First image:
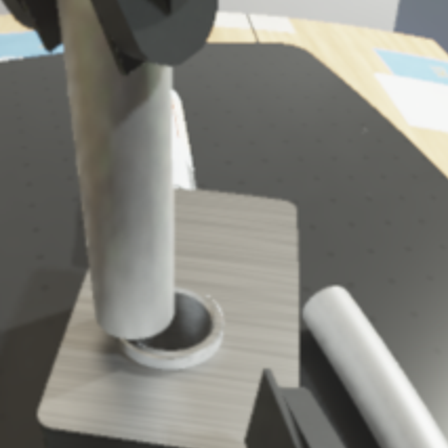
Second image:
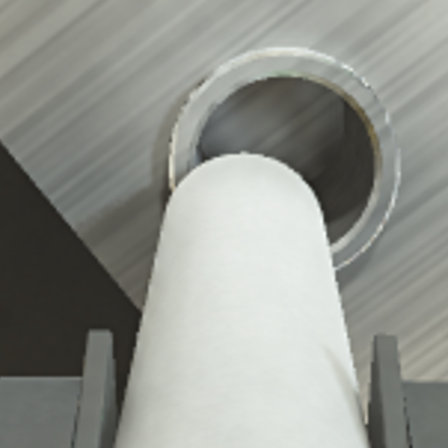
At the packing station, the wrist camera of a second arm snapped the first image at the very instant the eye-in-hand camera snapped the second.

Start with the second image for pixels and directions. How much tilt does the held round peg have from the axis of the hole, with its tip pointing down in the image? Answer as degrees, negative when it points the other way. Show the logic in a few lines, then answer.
Tip at (243, 234)
50 mm back along its center line: (243, 411)
If it were straight, that would be at (265, 400)
The difference has a component of 10.2 px down in the image
At about 14.21 px/mm, that's 10.2 / 14.21 = 0.7 mm
Its tail end leans asin(0.7 / 50) = 1° that way, so its tip points up in the image
Answer: -1

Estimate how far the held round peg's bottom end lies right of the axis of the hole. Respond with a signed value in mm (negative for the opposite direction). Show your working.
Tip at (243, 234), hole at (285, 170)
Gap along the axis ≈ 2.5 mm
Pushed straight in, it lands at (243, 228)
Its miss has a component of 43.9 px left
Scale that way ≈ 10.23 px/mm
Offset = 43.9 / 10.23 = 4.3 mm
Answer: -4.3

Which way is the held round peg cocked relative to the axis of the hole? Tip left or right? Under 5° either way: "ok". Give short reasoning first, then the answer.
Tip at (243, 234)
50 mm back along its center line: (243, 411)
If it were straight, that would be at (265, 400)
The difference has a component of 22.4 px left
At about 15.04 px/mm, that's 22.4 / 15.04 = 1.5 mm
Its tail end leans asin(1.5 / 50) = 2° that way, so its tip points right
Answer: ok

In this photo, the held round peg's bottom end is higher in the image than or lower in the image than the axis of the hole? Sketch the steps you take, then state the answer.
Tip at (243, 234), hole at (285, 170)
Gap along the axis ≈ 2.5 mm
Pushed straight in, it lands at (243, 228)
Its miss has a component of 57.5 px down in the image
Scale that way ≈ 10.2 px/mm
Offset = 57.5 / 10.2 = 5.6 mm
Answer: Lower
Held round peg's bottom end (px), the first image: (133, 311)
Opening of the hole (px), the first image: (168, 317)
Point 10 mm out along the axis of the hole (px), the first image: (170, 280)
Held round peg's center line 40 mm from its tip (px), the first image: (122, 129)
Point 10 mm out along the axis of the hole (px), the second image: (291, 190)
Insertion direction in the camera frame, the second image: [-0.10, -0.37, 0.92]
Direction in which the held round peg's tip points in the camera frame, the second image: [-0.07, -0.39, 0.92]
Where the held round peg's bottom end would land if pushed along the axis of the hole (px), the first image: (134, 320)

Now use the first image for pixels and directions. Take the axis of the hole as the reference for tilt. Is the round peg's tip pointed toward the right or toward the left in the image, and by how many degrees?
Toward the right, 2°

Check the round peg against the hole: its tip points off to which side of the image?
Right
